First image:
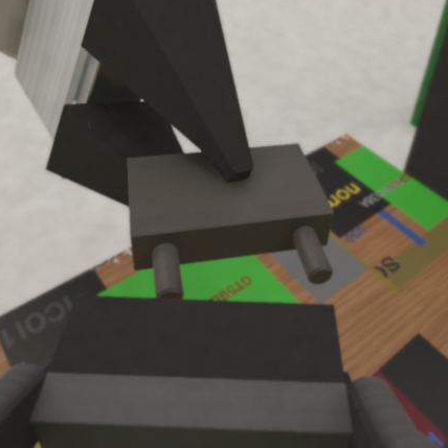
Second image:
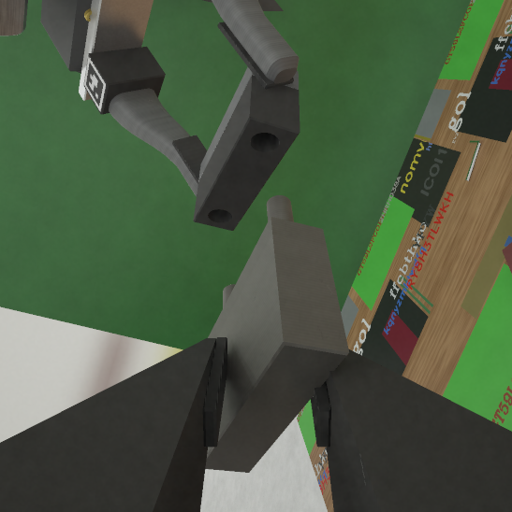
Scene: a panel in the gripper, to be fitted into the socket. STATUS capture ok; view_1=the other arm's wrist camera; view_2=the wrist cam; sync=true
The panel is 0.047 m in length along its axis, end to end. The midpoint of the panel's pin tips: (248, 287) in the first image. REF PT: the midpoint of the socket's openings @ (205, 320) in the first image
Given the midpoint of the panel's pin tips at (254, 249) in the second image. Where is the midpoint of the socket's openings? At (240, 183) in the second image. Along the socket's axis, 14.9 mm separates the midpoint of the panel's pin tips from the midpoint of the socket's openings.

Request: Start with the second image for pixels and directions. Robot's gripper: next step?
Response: Tilt the panel's back end 4° left and 13° away from the camera, pivoting on its leading end. Move the panel 4.9 mm left and 10.6 mm toward the camera. Then guide it straight in.
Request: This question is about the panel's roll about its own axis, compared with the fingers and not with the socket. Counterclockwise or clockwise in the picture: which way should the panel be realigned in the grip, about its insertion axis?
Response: counterclockwise
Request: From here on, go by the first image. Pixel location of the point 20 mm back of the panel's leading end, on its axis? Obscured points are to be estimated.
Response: (231, 227)
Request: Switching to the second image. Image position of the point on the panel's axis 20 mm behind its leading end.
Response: (257, 309)
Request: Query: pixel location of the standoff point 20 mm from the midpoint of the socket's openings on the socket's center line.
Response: (235, 244)
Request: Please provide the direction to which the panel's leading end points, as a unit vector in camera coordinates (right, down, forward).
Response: [-0.06, -0.62, 0.78]
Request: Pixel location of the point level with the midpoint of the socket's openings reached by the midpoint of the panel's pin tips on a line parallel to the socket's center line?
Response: (256, 205)
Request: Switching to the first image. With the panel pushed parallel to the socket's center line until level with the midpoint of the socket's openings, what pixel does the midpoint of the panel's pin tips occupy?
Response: (246, 345)
